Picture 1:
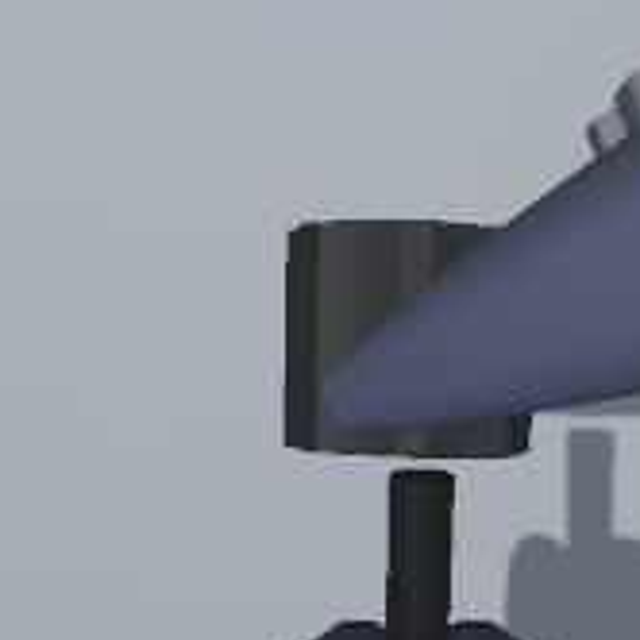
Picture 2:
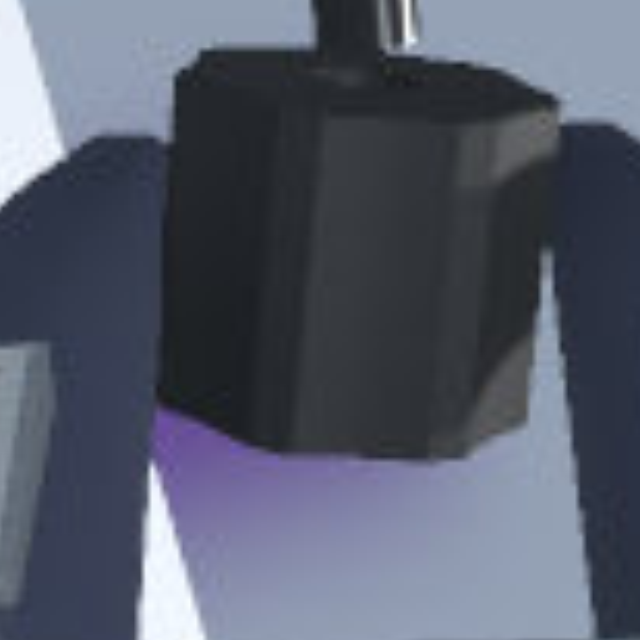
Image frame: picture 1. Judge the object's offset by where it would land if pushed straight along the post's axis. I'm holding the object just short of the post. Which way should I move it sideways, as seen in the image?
Right.

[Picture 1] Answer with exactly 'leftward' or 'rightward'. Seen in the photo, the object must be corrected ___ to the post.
rightward

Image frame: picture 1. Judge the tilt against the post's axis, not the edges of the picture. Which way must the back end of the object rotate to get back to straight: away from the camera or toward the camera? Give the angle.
Toward the camera, 11°

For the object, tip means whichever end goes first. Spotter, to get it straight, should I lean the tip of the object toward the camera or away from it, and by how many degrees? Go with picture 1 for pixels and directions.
Away from the camera, 11°

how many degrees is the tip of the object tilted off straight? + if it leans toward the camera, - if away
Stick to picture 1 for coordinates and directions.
+11°
